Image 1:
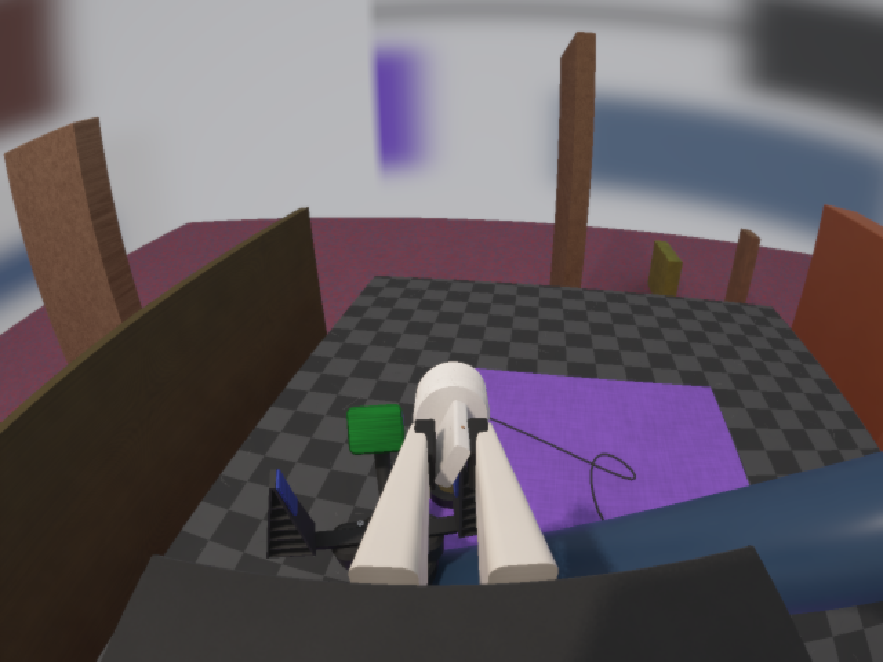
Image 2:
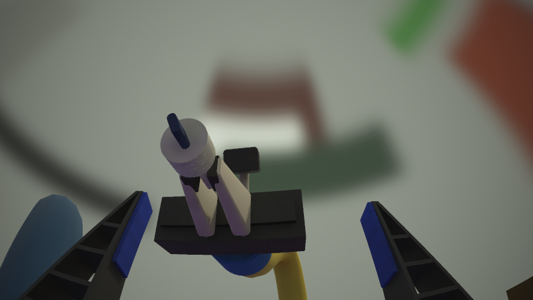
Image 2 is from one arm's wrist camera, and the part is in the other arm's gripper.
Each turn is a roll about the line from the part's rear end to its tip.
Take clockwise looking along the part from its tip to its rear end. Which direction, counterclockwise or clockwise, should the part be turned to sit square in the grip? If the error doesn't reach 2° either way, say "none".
clockwise
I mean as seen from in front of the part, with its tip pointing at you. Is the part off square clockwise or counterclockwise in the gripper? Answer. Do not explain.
counterclockwise
